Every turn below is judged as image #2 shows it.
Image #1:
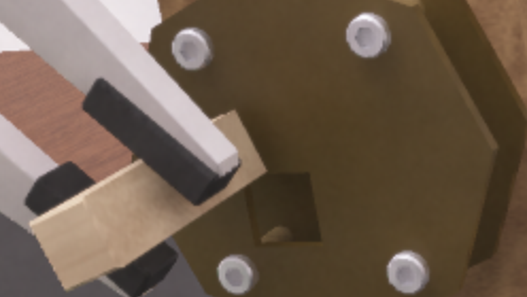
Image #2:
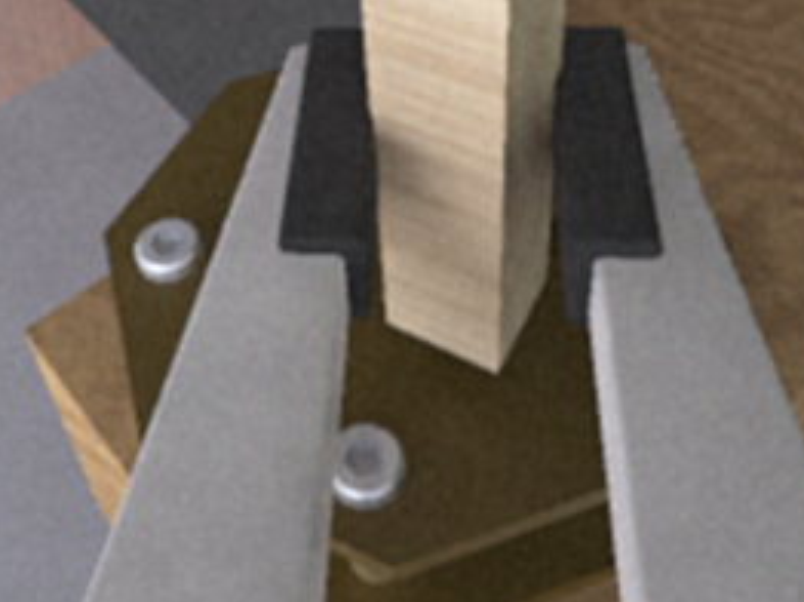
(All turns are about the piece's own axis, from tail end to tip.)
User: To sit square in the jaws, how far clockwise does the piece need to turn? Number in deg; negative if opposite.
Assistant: -26
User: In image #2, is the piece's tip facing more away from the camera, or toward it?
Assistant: Away
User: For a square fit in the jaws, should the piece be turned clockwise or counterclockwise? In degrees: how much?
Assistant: 26° counterclockwise
